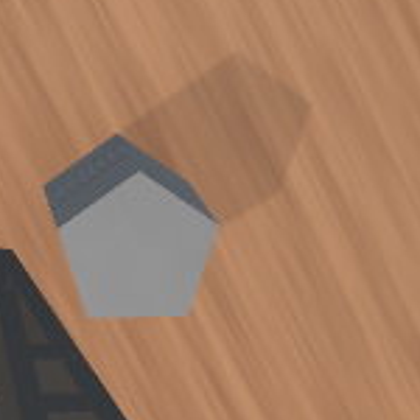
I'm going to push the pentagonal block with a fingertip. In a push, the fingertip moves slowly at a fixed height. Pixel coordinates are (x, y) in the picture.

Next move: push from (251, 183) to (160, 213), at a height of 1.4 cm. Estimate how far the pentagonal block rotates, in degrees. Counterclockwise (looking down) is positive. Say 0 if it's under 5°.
0
